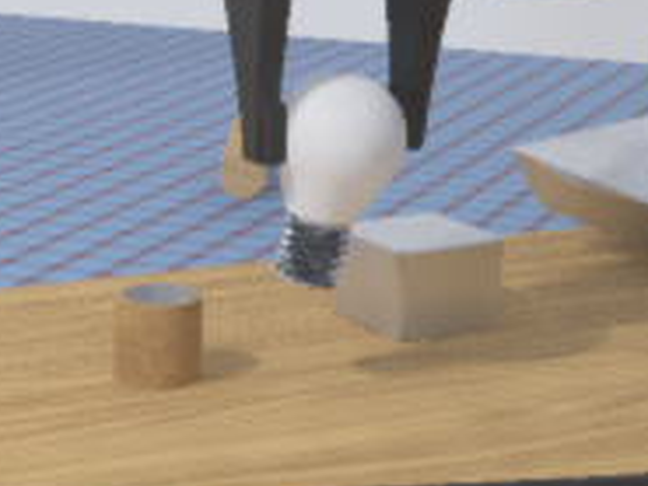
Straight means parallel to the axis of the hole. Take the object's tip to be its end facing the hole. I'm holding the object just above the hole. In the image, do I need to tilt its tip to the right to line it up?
Yes

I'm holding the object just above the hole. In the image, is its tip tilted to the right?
No

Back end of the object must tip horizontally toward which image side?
Left

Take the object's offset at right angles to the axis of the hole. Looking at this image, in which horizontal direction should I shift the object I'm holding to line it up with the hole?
To the left.
